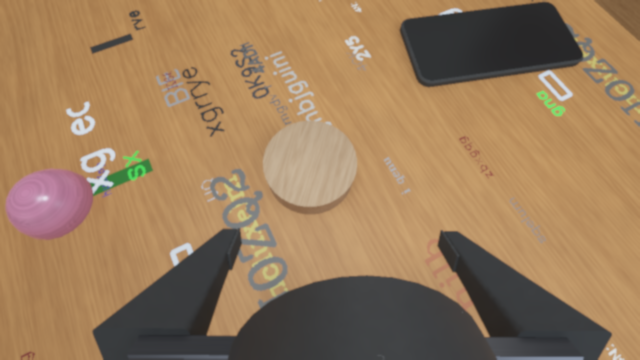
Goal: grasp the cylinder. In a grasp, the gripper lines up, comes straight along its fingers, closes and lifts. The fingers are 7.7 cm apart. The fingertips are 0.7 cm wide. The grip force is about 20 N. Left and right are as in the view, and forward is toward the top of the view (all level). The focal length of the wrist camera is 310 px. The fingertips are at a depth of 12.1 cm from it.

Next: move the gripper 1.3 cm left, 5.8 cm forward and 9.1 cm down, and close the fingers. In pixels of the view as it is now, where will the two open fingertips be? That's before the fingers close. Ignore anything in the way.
(257, 178) and (363, 179)

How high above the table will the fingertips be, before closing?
0.8 cm

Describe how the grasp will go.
It's held firmly, and lifts cleanly.

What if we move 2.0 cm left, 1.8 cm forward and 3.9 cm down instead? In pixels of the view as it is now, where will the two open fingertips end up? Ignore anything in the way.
(222, 214) and (369, 215)

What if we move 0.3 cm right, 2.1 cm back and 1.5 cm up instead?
(234, 292) and (474, 294)

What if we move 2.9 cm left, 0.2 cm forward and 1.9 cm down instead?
(185, 238) and (357, 240)

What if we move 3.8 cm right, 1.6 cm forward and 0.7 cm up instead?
(338, 190) and (535, 193)

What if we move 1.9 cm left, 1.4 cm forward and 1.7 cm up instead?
(179, 186) and (397, 189)

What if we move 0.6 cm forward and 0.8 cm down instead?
(246, 224) and (429, 227)

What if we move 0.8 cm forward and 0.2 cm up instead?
(242, 215) and (437, 217)

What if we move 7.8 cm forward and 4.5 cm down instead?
(268, 121) and (394, 123)
